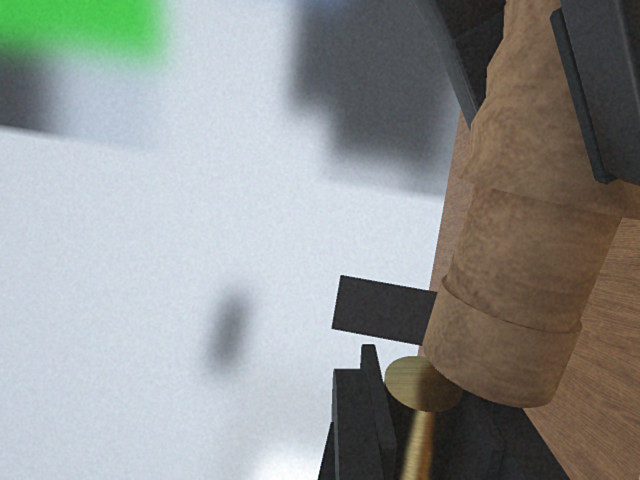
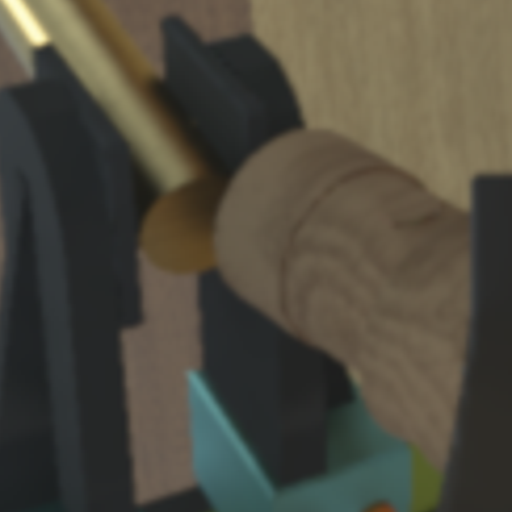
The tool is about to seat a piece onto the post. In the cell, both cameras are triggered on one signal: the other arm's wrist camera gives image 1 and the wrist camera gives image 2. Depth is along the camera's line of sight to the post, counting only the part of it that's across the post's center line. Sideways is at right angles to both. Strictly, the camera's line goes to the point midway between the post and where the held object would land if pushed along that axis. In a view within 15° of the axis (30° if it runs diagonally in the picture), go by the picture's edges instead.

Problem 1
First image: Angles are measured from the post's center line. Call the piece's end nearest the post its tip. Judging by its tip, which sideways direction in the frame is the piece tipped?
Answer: Left

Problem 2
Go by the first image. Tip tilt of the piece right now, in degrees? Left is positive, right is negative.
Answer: +5.8°

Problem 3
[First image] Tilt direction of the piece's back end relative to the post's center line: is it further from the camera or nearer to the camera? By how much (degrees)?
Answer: Further, 11.9°

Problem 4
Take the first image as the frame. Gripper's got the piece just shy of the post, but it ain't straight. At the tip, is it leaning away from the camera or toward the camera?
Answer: Toward

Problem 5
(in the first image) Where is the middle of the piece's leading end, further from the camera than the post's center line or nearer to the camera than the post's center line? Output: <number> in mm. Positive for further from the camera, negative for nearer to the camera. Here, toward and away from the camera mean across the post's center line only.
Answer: 4

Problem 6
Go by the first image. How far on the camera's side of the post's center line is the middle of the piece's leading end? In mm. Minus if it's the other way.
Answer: -4
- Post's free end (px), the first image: (422, 381)
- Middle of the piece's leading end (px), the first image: (484, 365)
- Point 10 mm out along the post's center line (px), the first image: (431, 326)
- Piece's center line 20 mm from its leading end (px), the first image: (529, 236)
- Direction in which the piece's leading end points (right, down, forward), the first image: [-0.19, 0.94, 0.27]
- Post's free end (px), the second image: (197, 225)
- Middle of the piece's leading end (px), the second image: (294, 215)
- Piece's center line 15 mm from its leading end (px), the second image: (389, 277)
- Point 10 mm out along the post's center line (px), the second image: (239, 286)
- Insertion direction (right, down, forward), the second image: [-0.49, -0.50, 0.71]
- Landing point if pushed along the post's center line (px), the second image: (282, 200)
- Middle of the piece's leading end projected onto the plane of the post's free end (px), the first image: (480, 380)
